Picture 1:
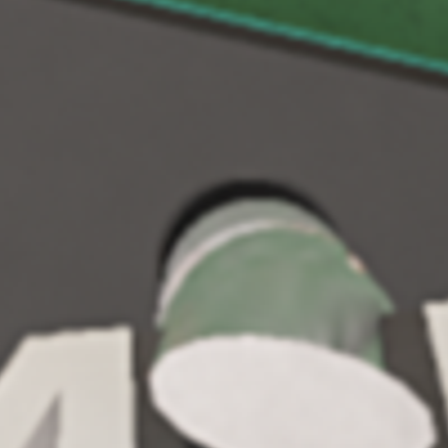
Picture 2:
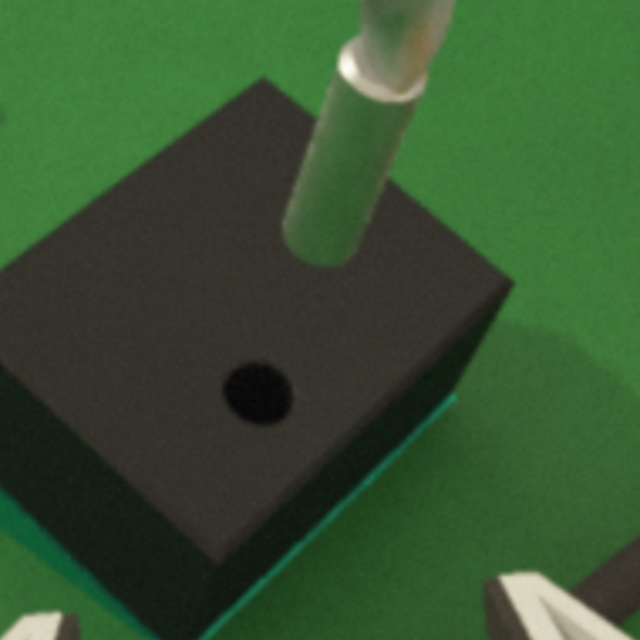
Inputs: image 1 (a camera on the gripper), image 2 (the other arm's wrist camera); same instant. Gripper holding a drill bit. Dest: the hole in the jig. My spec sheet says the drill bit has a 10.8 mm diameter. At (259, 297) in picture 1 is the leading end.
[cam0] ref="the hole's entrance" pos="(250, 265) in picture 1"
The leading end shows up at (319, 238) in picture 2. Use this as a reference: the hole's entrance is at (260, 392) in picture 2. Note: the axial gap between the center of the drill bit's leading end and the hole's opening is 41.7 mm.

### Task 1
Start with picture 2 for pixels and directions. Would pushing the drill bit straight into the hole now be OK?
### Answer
Yes. It's lined up and straight, so push it straight in.
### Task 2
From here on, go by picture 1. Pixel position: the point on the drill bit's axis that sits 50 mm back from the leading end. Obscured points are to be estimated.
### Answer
(276, 354)
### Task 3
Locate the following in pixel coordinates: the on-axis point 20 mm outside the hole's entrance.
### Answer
(254, 279)
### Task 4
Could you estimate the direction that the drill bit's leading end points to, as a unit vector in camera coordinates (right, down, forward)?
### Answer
[0.03, 0.07, 1.00]
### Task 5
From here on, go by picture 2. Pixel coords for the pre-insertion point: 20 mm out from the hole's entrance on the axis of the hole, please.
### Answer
(286, 324)
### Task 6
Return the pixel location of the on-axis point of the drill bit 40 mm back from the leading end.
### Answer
(393, 41)
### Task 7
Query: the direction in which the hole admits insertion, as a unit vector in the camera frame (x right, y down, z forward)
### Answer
[-0.16, 0.50, 0.85]
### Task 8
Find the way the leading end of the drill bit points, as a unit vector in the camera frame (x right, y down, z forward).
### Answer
[-0.16, 0.50, 0.85]
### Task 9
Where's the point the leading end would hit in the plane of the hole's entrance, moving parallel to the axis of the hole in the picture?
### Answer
(260, 392)
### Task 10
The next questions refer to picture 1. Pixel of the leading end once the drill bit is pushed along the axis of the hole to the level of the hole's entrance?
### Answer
(250, 264)
